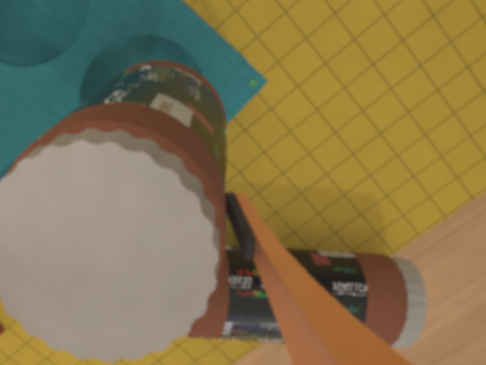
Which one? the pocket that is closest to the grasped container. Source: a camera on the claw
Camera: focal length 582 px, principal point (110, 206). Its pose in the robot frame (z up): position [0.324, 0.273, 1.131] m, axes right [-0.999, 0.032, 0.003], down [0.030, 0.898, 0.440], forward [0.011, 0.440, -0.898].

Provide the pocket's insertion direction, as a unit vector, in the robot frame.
[0.00, 0.00, -1.00]
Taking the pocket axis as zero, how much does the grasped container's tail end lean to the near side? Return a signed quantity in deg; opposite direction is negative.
8
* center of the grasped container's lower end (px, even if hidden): (159, 127)
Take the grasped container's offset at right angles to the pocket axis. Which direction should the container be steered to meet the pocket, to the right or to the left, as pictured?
It should be steered to the left.
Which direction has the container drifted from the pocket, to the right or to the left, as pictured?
It has drifted to the right.
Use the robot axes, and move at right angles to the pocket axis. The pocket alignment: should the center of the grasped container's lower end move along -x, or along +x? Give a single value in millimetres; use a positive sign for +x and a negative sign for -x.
6
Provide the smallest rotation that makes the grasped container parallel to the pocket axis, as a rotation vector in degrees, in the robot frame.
[-6, -11, 0]
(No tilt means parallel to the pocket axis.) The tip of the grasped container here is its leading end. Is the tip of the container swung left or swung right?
It's swung right.
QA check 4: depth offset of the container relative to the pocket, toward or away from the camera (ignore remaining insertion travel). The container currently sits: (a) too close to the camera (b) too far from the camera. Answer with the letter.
b
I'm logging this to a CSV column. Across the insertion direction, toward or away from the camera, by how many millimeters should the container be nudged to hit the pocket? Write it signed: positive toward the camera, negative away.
4
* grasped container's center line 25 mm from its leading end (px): (152, 140)
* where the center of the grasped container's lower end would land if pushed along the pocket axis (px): (153, 105)
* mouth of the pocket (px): (143, 99)
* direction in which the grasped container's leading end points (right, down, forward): [0.19, -0.35, 0.92]
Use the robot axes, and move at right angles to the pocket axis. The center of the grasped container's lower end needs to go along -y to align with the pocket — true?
yes
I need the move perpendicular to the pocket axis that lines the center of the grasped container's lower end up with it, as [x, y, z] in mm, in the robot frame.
[5.6, -3.0, 0.0]
